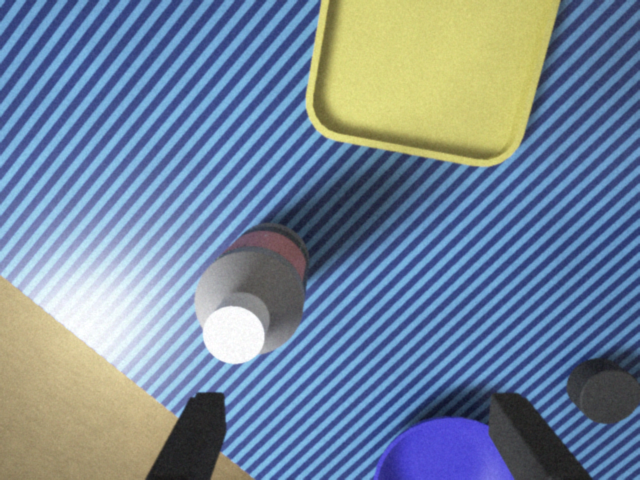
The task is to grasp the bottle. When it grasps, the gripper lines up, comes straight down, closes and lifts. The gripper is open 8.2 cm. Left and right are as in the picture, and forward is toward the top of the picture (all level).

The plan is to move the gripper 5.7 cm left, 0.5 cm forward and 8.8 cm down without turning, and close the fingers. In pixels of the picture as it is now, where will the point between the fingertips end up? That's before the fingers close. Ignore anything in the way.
(234, 299)

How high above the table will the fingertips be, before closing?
10.7 cm

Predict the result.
It's held firmly, and lifts cleanly.

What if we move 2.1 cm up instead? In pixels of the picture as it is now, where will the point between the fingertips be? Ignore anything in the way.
(363, 462)

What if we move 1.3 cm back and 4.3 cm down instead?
(348, 379)
